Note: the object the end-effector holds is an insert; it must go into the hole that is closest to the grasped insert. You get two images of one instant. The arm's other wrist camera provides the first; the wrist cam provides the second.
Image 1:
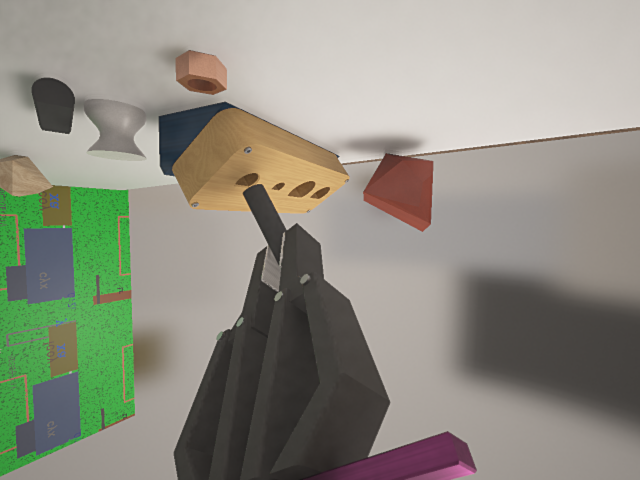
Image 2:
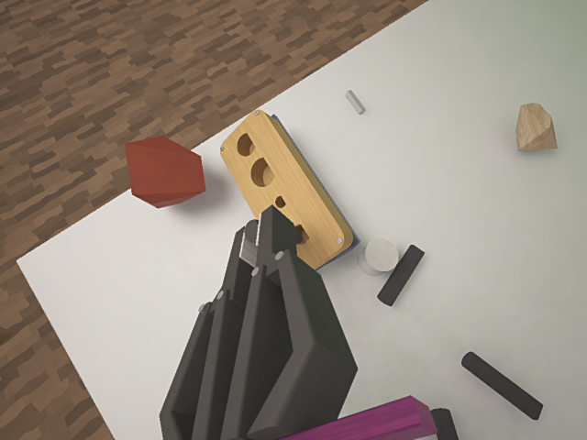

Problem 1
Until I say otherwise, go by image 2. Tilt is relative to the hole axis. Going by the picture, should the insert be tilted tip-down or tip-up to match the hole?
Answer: tip-up
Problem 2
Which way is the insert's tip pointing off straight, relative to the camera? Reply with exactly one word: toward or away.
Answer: away
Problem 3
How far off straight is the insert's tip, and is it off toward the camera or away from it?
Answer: 2°, away from the camera
